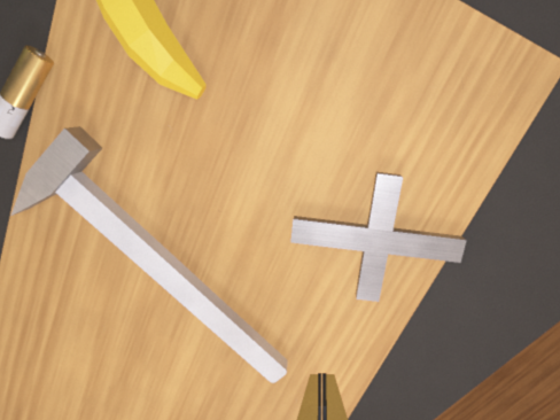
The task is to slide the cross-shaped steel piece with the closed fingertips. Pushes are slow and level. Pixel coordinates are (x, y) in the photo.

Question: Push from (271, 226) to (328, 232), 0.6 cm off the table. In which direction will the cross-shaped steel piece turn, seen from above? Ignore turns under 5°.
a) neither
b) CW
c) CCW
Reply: a
